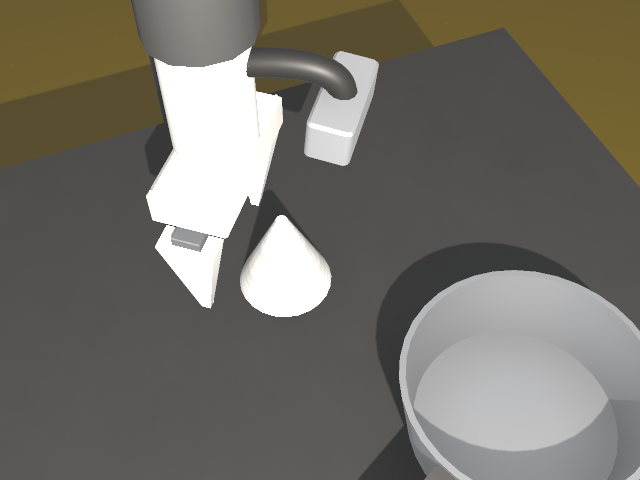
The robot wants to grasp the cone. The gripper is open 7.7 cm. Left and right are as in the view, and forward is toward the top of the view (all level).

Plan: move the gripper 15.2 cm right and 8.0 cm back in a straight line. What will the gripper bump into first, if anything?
The pan
